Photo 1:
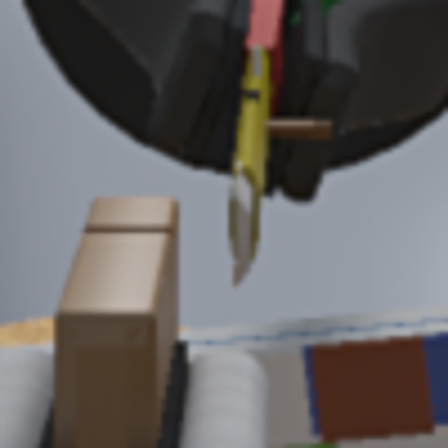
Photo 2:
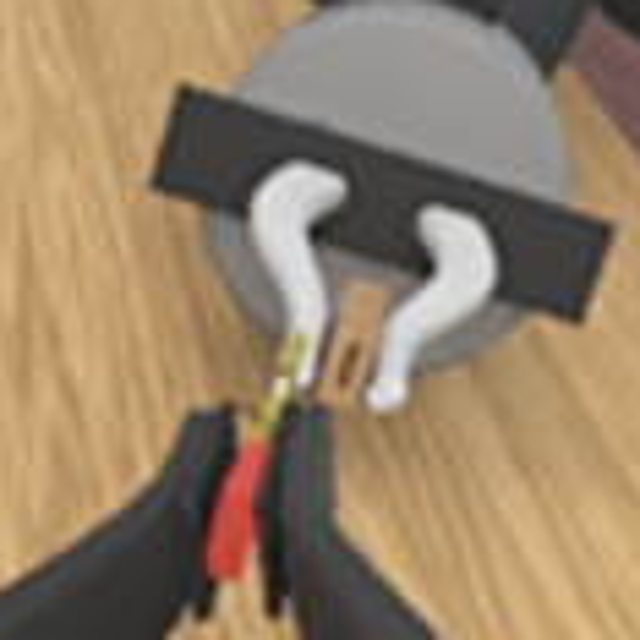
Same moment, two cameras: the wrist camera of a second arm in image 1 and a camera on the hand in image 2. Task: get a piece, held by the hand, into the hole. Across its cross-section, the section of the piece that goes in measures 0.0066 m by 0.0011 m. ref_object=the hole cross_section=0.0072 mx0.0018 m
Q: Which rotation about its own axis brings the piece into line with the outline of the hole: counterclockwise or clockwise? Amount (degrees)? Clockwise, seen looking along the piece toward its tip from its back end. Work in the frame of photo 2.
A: Clockwise, 0.6°
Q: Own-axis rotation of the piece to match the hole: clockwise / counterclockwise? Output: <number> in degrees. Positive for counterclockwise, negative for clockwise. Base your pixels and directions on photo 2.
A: -0.6
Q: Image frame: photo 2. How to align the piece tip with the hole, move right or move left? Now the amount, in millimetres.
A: Right, 7 mm
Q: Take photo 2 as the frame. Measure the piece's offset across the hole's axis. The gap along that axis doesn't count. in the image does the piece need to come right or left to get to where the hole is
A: right
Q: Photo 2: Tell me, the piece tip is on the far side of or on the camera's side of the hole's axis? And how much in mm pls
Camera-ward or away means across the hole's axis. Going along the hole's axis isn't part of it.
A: Camera's side, 2 mm
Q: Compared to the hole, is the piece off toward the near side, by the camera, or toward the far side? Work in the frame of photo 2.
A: Toward the near side, 2 mm.
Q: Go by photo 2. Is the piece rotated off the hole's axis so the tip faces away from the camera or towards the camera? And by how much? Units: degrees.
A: Away, 0.5°
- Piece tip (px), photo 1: [242, 241]
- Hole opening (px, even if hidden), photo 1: [135, 281]
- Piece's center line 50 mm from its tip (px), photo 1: [259, 69]
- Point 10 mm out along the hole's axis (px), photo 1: [146, 236]
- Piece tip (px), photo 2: [299, 339]
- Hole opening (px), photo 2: [347, 366]
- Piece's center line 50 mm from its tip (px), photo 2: [249, 487]
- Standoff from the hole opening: 2 mm
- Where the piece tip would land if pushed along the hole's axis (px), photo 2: [300, 335]
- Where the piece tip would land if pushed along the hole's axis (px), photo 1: [241, 248]
